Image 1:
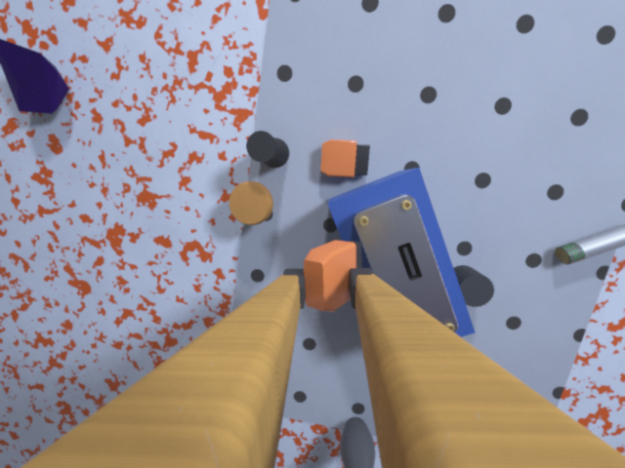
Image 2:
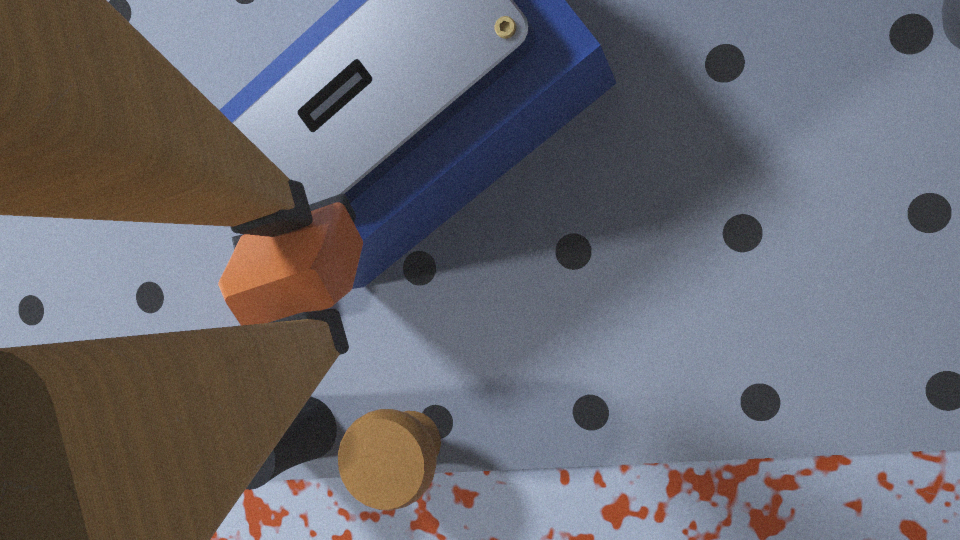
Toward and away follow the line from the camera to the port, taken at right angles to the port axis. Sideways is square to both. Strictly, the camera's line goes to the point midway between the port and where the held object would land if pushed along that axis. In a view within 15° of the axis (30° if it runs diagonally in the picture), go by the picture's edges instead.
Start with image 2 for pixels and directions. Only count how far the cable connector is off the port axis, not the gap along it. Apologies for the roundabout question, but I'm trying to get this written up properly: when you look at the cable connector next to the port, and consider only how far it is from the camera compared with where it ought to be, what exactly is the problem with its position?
It's too close to the camera

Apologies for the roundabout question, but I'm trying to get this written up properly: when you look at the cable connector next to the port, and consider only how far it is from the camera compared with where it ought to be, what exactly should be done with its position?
Move it farther from the camera

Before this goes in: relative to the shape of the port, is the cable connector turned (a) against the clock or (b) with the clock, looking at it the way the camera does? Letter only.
b

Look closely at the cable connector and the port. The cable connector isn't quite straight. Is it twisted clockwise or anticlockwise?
clockwise

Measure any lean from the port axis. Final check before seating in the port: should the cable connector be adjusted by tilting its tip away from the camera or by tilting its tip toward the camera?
It should be adjusted by tilting its tip 20.3° toward the camera.

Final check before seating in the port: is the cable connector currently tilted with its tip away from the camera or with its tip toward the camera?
It is tilted with its tip 20.3° away from the camera.

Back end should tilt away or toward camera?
away

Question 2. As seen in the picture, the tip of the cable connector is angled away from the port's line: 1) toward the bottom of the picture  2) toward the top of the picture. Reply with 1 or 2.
2

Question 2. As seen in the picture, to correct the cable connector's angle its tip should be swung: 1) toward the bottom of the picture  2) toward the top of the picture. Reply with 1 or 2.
1

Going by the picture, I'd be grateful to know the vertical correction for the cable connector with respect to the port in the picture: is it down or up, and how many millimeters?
Up, 31.2 mm

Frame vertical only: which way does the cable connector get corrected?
Toward the top

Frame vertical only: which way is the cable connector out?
Toward the bottom
